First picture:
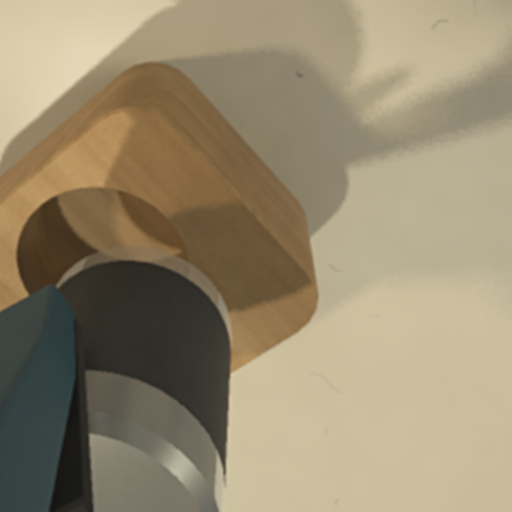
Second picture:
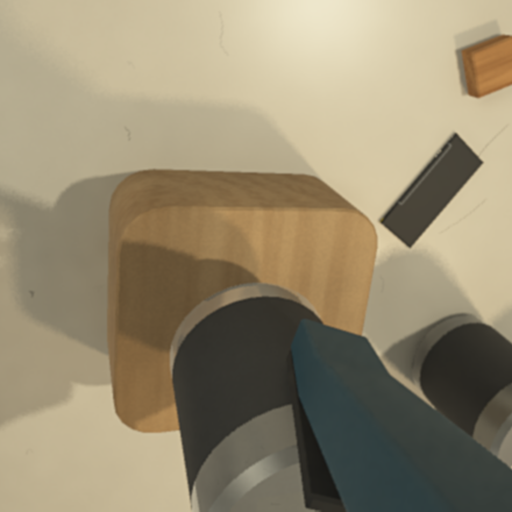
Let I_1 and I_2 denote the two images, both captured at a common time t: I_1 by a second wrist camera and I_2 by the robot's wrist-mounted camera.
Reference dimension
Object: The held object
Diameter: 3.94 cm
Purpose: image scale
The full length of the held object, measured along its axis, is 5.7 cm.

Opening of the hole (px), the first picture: [101, 266]
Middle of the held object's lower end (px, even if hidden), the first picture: [139, 326]
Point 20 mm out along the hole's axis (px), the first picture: [84, 316]
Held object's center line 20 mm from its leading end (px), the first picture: [124, 381]
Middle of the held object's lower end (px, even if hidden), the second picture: [247, 346]
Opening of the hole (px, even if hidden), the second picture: [247, 347]
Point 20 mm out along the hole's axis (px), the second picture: [267, 387]
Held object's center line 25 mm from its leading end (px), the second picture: [270, 411]
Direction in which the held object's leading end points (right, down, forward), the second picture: [-0.30, -0.42, 0.85]
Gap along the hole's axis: 16.1 mm
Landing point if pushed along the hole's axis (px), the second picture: [233, 315]
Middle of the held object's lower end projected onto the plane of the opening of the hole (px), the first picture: [148, 284]
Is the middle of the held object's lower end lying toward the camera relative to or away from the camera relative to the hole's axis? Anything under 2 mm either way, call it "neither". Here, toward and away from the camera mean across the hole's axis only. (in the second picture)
Toward
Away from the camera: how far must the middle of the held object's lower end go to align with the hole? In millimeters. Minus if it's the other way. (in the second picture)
11.7
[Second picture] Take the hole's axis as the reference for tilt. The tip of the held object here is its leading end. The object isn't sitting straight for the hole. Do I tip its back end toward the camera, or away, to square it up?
Toward
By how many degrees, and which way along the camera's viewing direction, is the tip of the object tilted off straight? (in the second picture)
2° toward the camera
